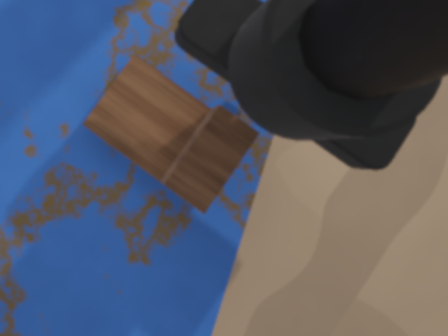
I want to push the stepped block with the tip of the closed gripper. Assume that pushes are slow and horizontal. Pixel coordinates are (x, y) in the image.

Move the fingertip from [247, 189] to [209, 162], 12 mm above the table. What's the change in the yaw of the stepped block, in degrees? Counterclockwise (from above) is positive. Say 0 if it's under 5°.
0
